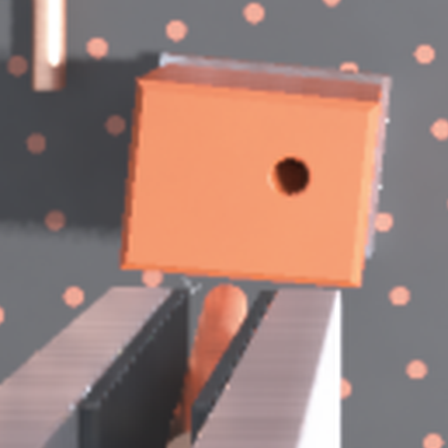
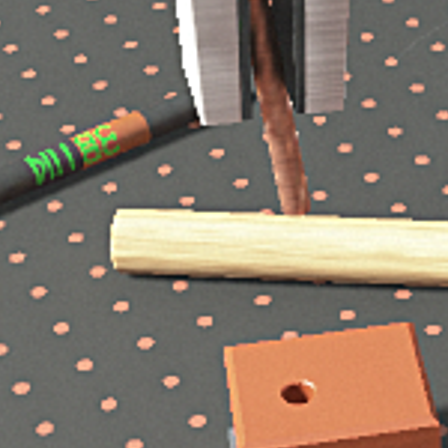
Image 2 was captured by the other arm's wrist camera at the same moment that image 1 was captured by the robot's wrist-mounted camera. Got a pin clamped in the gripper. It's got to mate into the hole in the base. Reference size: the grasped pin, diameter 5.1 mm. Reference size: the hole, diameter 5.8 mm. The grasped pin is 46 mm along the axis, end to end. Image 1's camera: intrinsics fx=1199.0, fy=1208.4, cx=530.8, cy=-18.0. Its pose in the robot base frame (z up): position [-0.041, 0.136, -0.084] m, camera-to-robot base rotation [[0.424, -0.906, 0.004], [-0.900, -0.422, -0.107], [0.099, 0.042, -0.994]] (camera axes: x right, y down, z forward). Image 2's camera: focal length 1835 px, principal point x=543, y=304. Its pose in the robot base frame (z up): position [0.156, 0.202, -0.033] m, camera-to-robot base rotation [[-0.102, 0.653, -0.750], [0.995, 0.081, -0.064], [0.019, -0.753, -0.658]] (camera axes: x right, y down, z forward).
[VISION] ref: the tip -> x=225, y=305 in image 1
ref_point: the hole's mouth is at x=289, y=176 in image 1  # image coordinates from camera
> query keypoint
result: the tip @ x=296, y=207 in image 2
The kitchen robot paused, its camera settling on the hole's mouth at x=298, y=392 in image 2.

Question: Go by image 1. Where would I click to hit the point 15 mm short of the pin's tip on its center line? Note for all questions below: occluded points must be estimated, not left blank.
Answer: x=217, y=345

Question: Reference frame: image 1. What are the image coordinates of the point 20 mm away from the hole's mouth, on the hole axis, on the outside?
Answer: x=274, y=207

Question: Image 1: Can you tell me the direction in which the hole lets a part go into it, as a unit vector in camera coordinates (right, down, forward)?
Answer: [-0.10, -0.04, 0.99]

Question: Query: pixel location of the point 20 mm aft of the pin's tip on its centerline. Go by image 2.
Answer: x=278, y=117

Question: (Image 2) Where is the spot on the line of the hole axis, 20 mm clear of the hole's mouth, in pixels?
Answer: x=290, y=310

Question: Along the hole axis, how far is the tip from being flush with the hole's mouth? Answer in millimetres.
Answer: 36.0 mm

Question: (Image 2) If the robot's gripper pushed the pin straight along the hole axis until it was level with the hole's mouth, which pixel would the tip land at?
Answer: x=310, y=358

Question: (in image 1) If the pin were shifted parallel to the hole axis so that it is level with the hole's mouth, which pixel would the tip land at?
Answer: x=261, y=232

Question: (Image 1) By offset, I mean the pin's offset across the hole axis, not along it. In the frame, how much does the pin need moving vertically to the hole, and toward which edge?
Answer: 8.3 mm, toward the top edge

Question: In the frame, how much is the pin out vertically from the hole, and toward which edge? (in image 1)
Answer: 8.3 mm, toward the bottom edge

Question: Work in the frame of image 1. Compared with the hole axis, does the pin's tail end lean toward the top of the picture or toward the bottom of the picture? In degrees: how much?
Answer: 1.0° up

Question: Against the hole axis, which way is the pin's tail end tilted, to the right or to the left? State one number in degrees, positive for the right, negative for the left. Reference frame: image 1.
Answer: 5.4

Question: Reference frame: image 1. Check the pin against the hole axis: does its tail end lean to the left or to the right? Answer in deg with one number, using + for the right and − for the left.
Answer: 5.4
